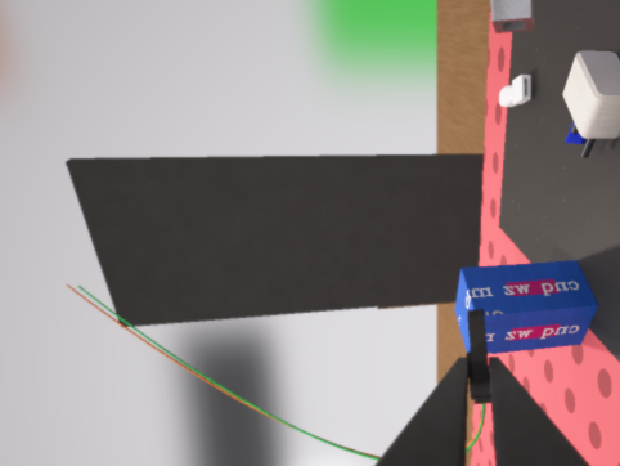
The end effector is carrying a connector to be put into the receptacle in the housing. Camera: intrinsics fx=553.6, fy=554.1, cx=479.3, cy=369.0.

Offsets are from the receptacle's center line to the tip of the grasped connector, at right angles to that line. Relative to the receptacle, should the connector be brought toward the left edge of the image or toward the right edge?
It should be brought toward the right edge.
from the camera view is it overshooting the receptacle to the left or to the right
to the left
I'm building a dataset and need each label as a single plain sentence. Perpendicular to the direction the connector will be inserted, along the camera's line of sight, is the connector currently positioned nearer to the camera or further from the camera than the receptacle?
It is positioned further from the camera.
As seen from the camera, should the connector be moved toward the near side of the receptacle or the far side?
near
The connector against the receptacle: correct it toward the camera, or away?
toward the camera
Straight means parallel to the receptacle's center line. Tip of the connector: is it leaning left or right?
Left.
